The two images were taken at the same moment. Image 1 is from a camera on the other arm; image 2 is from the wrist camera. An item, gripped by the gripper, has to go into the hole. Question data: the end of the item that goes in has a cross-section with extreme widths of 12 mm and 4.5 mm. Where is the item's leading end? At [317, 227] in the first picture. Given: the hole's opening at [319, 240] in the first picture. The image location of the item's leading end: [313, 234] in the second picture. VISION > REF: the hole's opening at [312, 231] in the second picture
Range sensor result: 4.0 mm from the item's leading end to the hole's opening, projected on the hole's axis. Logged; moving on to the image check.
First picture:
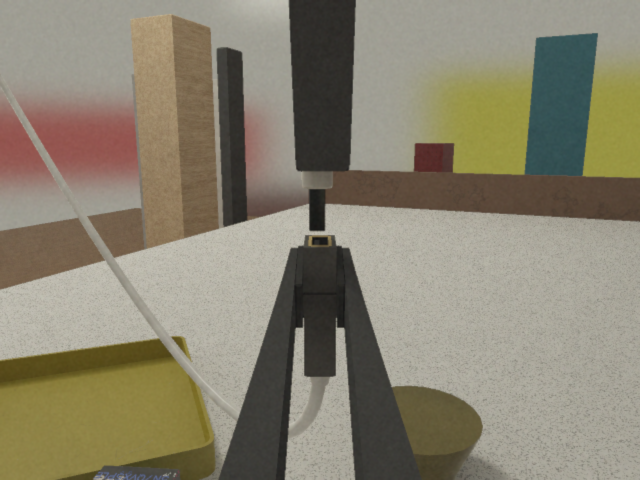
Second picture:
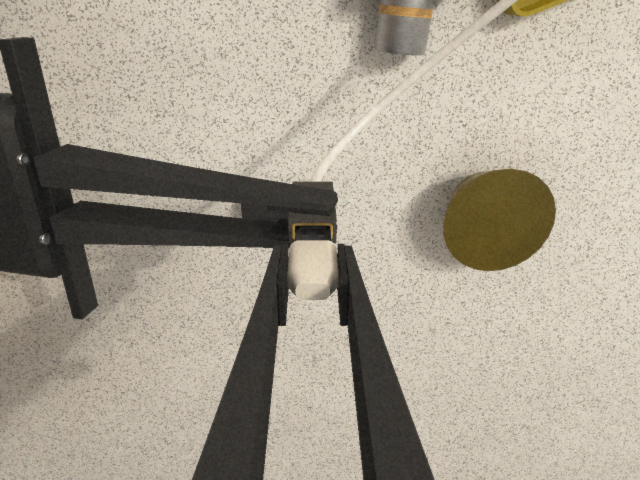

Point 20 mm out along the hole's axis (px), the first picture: [319, 171]
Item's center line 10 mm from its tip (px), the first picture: [317, 193]
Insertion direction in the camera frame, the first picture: [0.00, 0.98, 0.22]
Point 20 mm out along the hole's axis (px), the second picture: [312, 259]
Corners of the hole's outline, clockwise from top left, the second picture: [294, 225], [330, 225], [330, 237], [295, 238]
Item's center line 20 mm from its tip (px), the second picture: [312, 263]
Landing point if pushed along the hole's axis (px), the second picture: [313, 229]
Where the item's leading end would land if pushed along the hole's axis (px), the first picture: [317, 240]
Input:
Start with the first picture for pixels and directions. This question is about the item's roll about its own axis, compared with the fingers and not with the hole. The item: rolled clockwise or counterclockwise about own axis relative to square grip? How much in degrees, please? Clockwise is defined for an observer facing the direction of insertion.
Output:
0°
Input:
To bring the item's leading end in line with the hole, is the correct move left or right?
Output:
Right
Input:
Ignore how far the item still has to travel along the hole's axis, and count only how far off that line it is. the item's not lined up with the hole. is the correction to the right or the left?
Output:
to the right
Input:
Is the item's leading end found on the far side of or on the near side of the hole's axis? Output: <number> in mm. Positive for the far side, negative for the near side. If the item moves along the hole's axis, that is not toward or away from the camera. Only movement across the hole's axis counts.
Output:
0
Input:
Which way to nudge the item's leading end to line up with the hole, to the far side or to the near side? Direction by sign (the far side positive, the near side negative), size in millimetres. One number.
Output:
0
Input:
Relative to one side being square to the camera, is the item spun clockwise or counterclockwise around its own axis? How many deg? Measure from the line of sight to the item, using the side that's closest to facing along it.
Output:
0°
